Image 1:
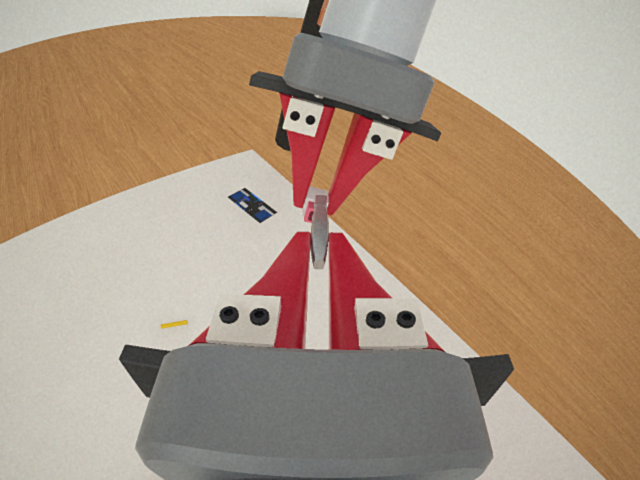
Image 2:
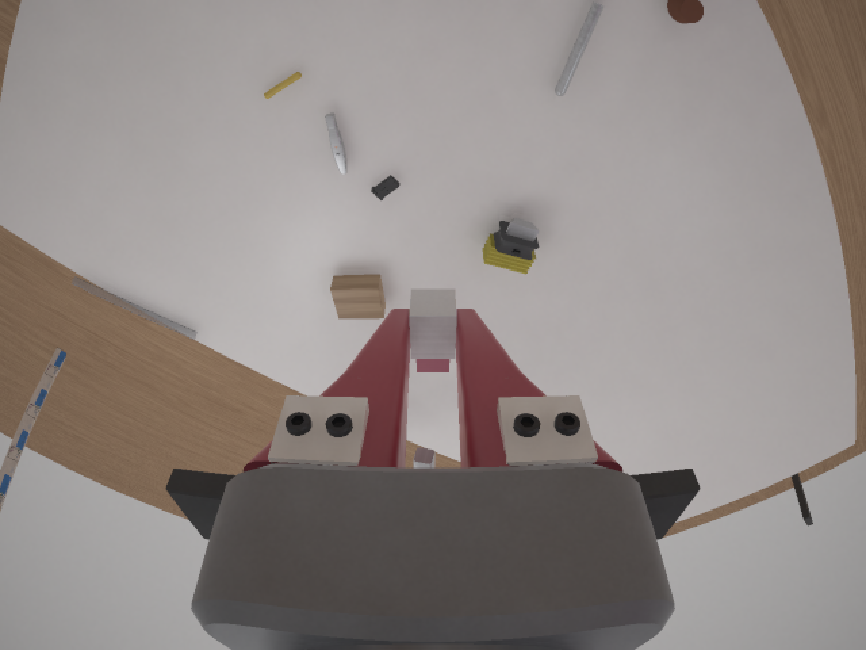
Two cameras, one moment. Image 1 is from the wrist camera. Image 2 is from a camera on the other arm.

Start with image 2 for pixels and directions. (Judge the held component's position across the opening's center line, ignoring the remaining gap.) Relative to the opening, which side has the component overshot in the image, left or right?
Left

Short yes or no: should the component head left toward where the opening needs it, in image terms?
No

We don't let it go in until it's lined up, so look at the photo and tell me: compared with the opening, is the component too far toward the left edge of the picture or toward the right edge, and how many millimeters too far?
Toward the left edge, 3.1 mm

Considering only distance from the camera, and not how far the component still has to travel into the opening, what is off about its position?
It is too close to the camera
